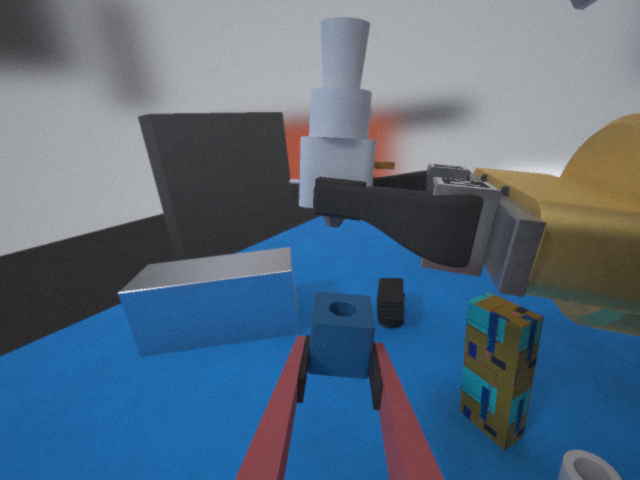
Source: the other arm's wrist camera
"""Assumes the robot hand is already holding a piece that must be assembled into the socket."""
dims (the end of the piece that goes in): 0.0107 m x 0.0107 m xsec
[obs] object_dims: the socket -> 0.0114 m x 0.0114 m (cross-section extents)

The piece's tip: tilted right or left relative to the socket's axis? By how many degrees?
Right, 1°
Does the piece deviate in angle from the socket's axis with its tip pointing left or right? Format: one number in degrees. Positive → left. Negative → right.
-1
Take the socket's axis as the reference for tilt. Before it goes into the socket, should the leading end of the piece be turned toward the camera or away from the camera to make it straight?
away
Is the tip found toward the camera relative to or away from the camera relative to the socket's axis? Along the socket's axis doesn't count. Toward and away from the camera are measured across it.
Away
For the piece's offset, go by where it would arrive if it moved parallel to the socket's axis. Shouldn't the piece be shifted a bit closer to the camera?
Yes
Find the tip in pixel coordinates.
(333, 225)
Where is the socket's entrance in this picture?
(343, 308)
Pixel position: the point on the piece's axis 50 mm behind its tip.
(340, 100)
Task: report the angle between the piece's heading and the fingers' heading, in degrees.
92°
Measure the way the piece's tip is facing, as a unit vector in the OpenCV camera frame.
[-0.05, 0.96, 0.29]
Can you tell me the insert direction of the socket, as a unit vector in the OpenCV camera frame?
[-0.07, 0.94, 0.33]
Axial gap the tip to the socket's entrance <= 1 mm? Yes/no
No
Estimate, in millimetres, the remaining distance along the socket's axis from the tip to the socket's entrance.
30 mm
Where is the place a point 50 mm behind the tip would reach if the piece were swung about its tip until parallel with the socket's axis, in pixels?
(343, 99)
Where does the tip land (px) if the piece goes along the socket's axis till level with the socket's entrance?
(328, 287)
